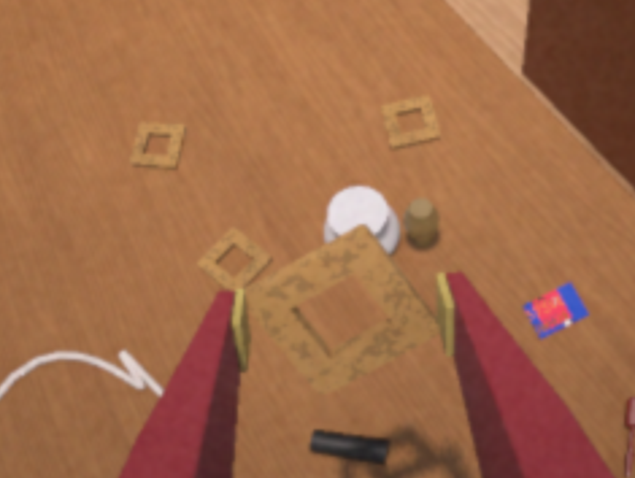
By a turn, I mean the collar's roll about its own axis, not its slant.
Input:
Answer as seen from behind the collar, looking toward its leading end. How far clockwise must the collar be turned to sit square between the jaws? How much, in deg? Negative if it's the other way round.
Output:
+29.0
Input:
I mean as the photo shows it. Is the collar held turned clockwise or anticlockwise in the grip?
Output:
anticlockwise
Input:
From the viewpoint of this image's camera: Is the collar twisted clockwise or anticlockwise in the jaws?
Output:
anticlockwise
